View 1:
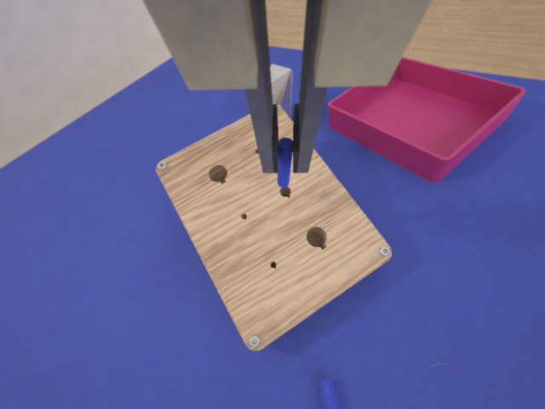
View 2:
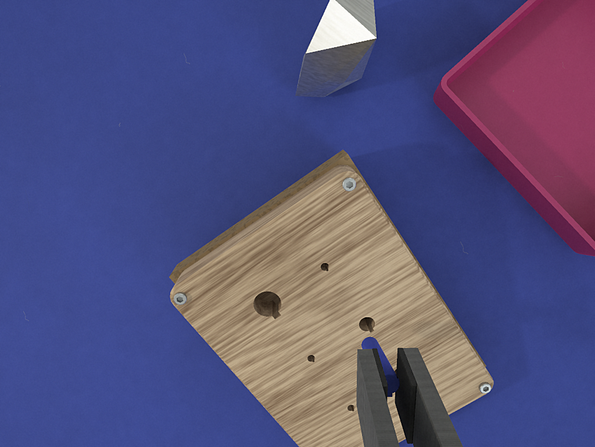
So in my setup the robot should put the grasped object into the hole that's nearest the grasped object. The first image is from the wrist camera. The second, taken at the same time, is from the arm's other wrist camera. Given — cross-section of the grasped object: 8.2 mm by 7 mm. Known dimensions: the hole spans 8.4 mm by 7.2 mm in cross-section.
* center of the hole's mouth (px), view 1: (285, 191)
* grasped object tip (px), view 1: (283, 182)
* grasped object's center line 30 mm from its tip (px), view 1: (285, 146)
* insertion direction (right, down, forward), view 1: [0.02, 0.31, 0.95]
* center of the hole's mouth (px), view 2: (366, 324)
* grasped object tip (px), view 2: (369, 344)
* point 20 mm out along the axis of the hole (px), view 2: (376, 350)
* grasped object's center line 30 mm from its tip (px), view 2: (387, 380)
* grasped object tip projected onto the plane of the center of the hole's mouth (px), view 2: (363, 325)
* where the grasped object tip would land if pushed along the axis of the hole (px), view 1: (282, 192)
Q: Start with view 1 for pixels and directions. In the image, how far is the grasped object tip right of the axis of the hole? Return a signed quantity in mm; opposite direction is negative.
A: -1.7
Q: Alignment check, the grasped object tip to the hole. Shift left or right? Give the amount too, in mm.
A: right, 1.7 mm
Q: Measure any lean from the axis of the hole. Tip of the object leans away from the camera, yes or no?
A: No
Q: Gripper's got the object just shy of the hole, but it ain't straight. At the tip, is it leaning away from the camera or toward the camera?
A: Toward
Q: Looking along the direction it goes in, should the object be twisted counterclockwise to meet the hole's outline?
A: Yes.
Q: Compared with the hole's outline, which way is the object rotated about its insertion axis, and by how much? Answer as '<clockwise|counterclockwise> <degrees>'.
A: clockwise 33
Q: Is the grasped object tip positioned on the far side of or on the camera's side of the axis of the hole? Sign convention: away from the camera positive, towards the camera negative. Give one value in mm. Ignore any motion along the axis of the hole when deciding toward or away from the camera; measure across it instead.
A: -0.6
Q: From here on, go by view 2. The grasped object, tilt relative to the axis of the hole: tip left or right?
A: left
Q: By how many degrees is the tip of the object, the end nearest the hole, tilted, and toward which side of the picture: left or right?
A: 4° to the left
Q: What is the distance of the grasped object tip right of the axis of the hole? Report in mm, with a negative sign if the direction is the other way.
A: -1.8
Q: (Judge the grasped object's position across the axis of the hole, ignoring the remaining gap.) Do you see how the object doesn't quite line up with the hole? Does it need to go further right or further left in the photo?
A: It needs to go further right.
